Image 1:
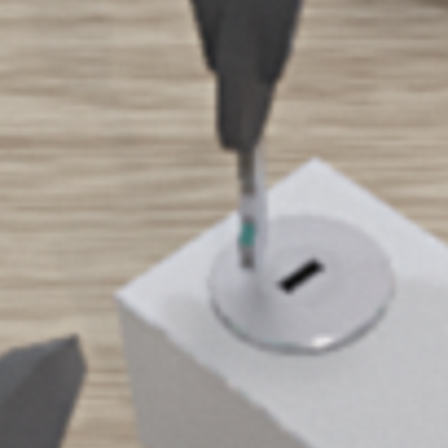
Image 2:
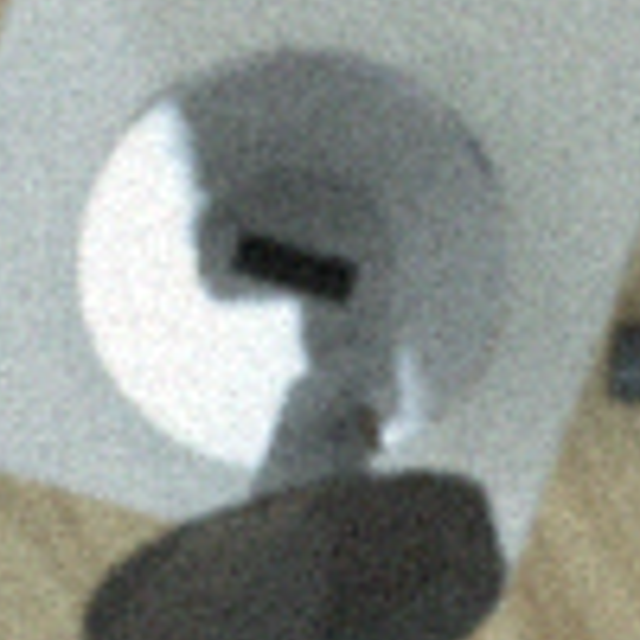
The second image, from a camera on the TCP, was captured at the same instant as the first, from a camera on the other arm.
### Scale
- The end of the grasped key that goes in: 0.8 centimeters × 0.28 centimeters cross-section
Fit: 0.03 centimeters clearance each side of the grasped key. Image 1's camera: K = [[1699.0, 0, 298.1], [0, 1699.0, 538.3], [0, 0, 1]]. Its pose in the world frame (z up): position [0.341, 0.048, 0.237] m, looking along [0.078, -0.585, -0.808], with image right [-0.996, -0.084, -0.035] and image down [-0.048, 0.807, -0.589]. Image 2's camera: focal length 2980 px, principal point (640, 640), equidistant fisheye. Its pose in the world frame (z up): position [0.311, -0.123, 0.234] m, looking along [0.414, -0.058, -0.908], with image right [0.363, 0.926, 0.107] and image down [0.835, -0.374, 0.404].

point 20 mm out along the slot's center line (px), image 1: (296, 182)
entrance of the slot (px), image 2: (295, 269)
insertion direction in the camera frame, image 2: [-0.11, -0.40, 0.91]
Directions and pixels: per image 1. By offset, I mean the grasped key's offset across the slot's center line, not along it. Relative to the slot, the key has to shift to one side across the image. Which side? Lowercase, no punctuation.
right
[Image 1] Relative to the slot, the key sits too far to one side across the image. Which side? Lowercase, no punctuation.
left
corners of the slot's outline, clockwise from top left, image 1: (274, 284), (312, 257), (327, 267), (288, 295)
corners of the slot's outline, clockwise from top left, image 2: (242, 228), (362, 265), (347, 309), (227, 273)
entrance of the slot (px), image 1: (300, 276)
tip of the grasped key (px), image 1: (252, 269)
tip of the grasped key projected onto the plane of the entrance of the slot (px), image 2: (353, 360)
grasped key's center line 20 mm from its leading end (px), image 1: (250, 166)
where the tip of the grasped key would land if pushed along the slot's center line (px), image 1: (253, 279)
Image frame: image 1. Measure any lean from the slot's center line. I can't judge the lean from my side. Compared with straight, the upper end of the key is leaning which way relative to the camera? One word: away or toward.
away
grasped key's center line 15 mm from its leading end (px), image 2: (332, 448)
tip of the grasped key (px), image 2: (353, 370)
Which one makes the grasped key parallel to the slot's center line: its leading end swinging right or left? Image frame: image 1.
right
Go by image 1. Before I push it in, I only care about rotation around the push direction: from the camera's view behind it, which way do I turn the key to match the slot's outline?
Clockwise
